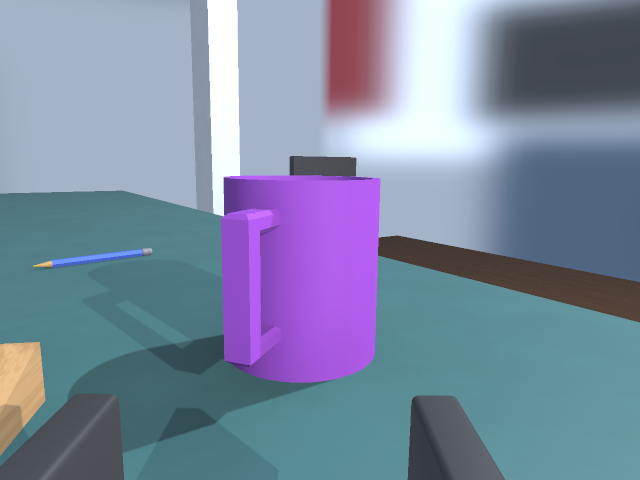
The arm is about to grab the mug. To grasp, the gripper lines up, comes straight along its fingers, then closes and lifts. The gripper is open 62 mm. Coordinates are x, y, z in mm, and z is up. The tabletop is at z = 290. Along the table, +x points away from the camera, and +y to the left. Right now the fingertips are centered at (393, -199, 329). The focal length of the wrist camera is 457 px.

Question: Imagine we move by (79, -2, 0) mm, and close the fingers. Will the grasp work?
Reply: No

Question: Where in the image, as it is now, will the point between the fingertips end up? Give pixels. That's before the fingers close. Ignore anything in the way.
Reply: (294, 319)

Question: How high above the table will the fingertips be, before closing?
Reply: 39 mm

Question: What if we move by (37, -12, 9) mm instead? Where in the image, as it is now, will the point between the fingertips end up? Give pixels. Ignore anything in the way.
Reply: (322, 337)

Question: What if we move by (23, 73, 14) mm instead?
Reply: (0, 335)

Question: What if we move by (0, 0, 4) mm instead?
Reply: (266, 424)

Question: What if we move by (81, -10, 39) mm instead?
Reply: (318, 219)

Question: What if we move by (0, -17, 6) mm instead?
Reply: (347, 414)

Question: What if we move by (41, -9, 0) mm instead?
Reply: (310, 360)
